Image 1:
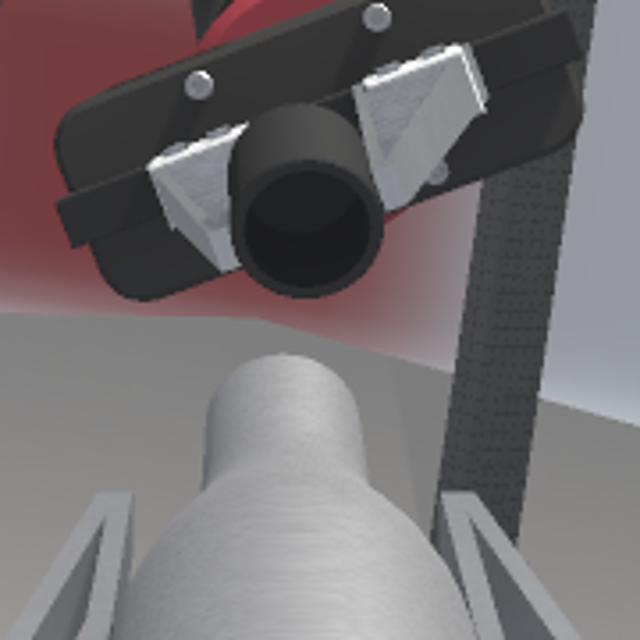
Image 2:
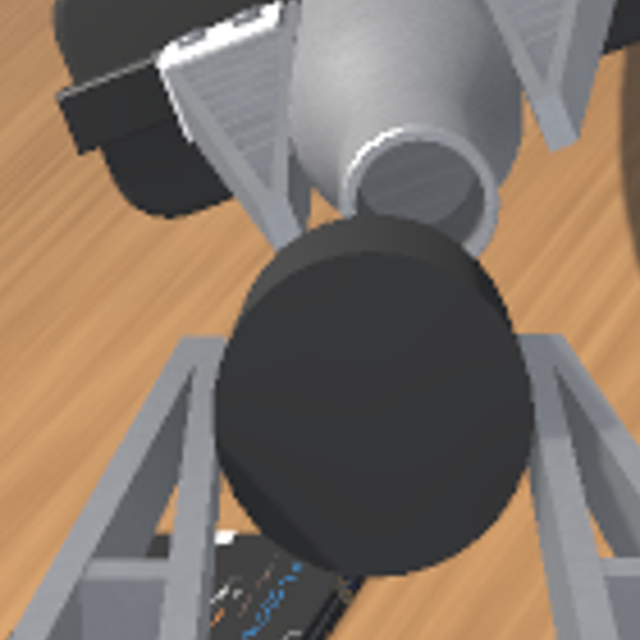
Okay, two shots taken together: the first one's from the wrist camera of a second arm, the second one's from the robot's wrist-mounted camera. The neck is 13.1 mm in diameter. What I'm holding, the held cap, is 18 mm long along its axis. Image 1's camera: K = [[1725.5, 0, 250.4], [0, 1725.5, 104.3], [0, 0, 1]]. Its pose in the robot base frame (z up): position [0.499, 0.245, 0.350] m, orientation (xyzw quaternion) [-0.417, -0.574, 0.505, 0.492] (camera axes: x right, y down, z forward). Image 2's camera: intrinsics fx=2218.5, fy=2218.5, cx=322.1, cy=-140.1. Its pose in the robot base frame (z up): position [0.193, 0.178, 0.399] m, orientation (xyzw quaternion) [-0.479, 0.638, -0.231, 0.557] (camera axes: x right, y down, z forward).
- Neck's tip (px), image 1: (282, 426)
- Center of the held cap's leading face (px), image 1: (307, 230)
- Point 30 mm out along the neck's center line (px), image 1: (277, 308)
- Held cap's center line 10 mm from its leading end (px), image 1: (302, 195)
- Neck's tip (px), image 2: (420, 204)
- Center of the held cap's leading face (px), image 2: (373, 354)
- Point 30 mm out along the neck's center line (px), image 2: (436, 307)
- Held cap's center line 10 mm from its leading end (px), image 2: (373, 386)
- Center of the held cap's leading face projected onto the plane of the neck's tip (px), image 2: (365, 183)
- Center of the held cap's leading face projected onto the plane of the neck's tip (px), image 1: (324, 389)

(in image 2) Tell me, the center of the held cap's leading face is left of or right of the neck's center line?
Left

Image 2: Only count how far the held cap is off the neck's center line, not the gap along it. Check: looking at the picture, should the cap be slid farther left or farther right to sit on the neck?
Farther right

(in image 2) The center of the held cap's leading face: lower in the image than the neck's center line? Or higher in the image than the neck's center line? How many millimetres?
2 mm higher

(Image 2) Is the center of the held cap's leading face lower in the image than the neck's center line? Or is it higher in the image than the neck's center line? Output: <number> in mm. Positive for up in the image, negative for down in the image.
2

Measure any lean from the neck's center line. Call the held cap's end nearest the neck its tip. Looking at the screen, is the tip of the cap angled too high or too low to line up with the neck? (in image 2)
Too low

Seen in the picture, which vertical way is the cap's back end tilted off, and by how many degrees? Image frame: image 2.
Up, 7.0°

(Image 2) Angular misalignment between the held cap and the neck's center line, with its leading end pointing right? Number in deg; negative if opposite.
1.1

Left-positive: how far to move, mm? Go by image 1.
4 mm

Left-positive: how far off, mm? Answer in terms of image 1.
-4 mm

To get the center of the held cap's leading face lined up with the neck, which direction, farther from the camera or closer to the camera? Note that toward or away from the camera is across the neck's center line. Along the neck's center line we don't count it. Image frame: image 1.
Farther

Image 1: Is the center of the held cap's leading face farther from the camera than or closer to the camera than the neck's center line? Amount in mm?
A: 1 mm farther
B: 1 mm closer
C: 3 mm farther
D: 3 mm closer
D
